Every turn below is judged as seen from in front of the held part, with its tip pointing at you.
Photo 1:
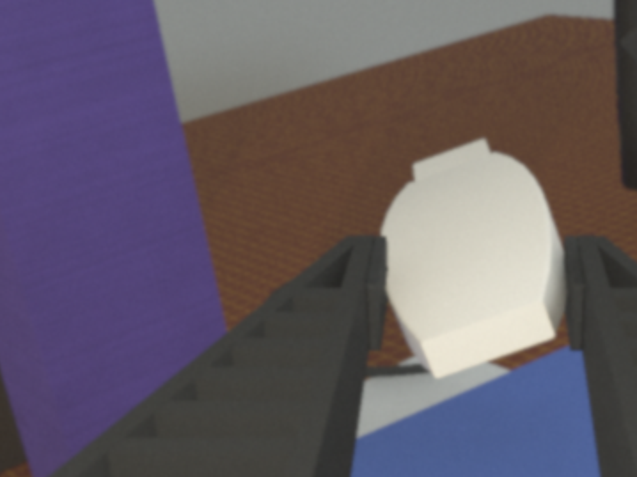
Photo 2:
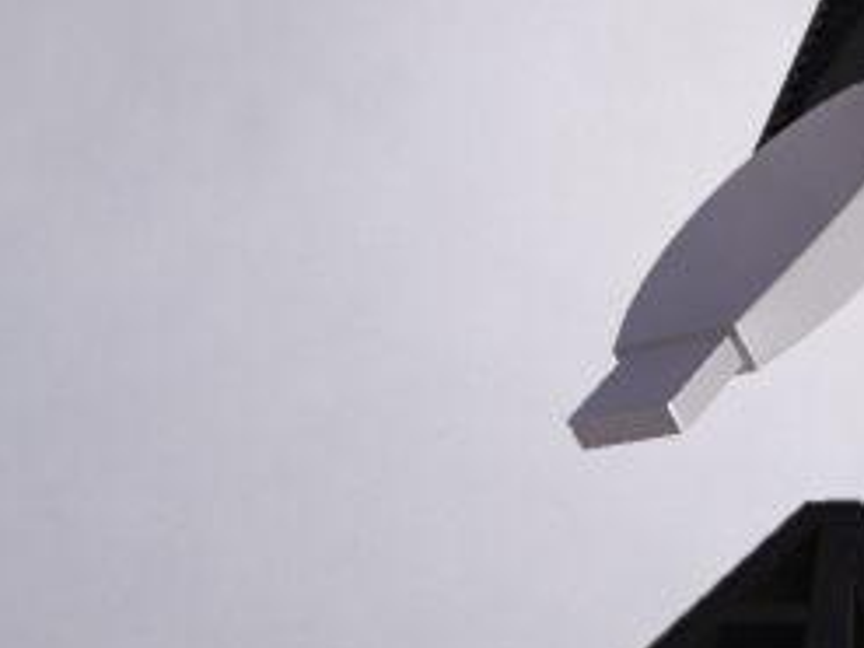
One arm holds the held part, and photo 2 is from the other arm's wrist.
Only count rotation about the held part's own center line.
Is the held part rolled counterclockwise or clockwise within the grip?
Clockwise
